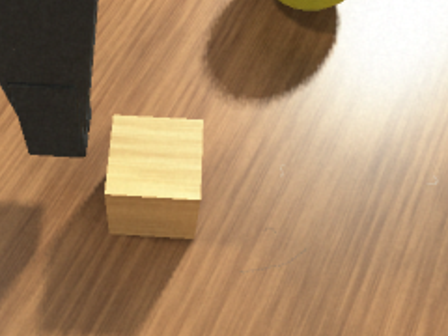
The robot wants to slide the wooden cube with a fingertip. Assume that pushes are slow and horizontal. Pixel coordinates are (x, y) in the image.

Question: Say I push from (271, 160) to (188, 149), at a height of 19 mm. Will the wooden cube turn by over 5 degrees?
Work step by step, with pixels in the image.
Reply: In the image, it goes mostly left.
The center of mass is at (154, 178). Projected to the push's height, it's at (155, 172).
The push's line passes above the center of mass.
Pushing left, above the center of mass, turns it counterclockwise.
Answer: Yes
